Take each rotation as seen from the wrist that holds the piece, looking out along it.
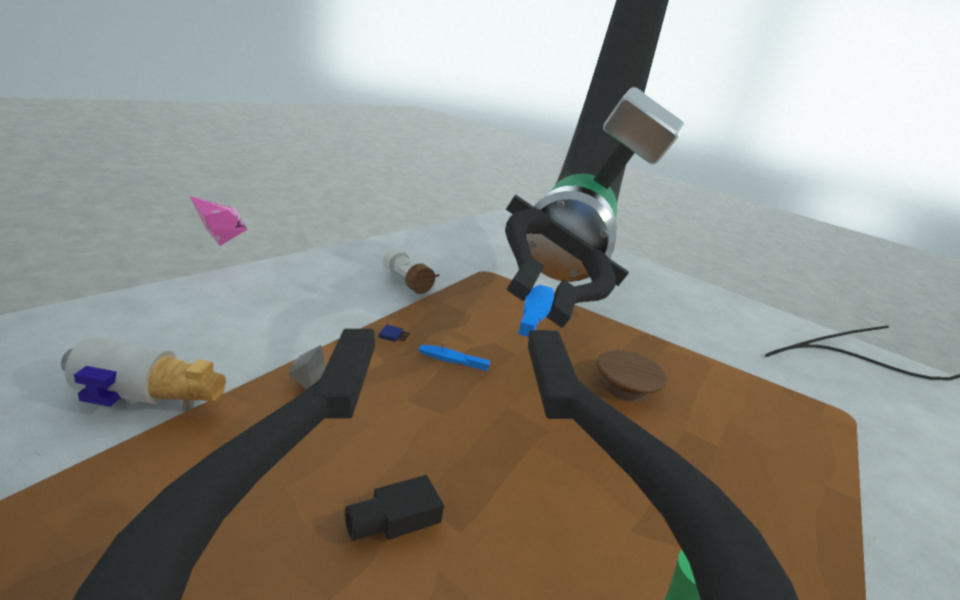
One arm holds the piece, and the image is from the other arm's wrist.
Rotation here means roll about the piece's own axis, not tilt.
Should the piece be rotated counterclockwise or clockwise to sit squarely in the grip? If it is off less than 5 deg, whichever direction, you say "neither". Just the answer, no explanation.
counterclockwise
